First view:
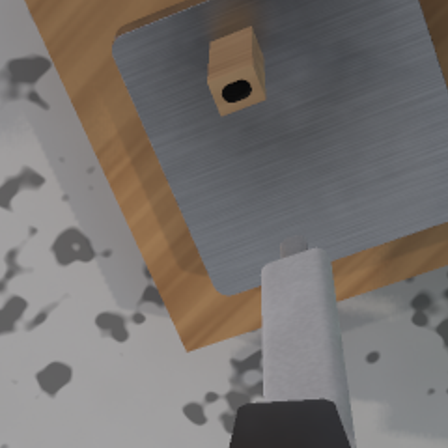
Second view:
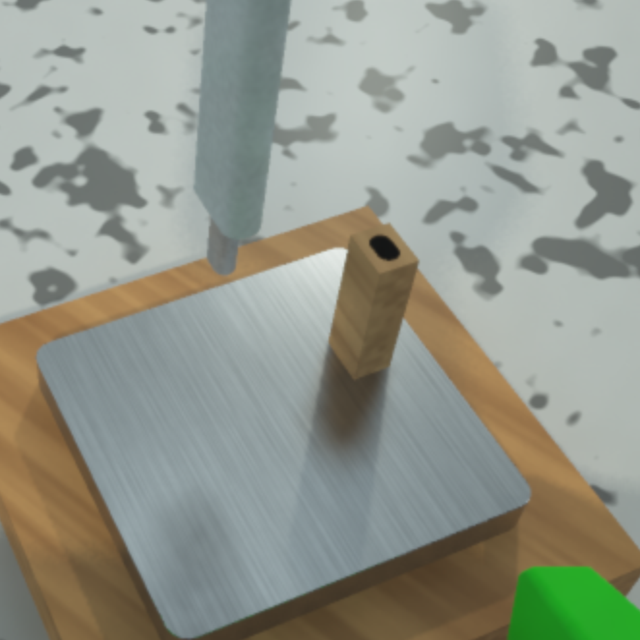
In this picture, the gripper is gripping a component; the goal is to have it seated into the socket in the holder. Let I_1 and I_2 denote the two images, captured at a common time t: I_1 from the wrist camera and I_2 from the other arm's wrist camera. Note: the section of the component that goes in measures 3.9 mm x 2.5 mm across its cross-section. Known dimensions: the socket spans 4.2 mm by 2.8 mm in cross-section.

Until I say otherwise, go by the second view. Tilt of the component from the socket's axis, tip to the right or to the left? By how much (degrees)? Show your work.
Tip at (221, 262)
20 mm back along its center line: (236, 112)
If it were straight, that would be at (233, 112)
The difference has a component of 2.0 px to the right
At about 10.85 px/mm, that's 2.0 / 10.85 = 0.2 mm
Its rear end leans asin(0.2 / 20) = 1° that way, so its tip points to the left
=> left, 1°
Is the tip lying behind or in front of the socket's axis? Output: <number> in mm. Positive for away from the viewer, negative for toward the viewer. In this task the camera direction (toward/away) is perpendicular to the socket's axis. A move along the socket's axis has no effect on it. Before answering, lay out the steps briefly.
The second view: tip at (221, 262), socket at (384, 247)
The first view: tip at (294, 244), socket at (236, 91)
Let g be the gap along the axis, d the offset away from the second view's camera, and s the offset to the right in the second view
s ≈ -17.3 mm
In the second view it looks -5.1 mm out along the axis: 0.71 g + 0.7 d + 0.06 s = -5.1
In the first view it looks 8.1 mm across the axis (right is positive): -0.97 d + 0.24 s = 8.1
Solving: g = 6.7 mm, d = -12.6 mm
=> -12.6
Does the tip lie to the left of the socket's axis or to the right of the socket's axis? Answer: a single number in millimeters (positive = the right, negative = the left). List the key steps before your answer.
Tip at (221, 262), socket at (384, 247)
Gap along the axis ≈ 6.8 mm
Pushed straight in, it lands at (217, 305)
Its miss has a component of 155.1 px to the left
Scale that way ≈ 8.95 px/mm
Offset = 155.1 / 8.95 = 17.3 mm
=> -17.3
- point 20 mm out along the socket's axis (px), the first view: (236, 142)
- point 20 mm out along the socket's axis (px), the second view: (418, 109)
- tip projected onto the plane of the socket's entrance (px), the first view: (292, 224)
